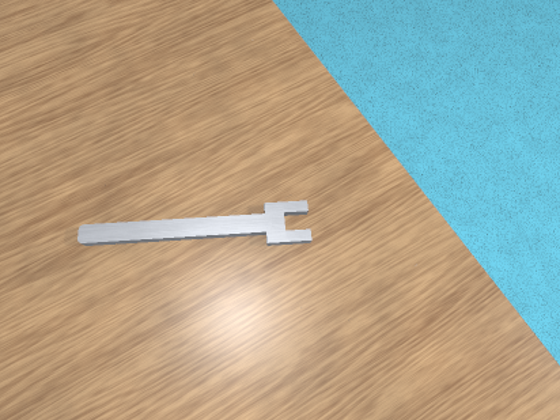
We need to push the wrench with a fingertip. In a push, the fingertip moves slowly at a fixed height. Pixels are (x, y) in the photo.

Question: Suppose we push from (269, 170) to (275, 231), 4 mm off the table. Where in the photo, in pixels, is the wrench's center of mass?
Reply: (206, 227)

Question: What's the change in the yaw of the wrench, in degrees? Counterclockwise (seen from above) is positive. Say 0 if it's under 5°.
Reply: -17
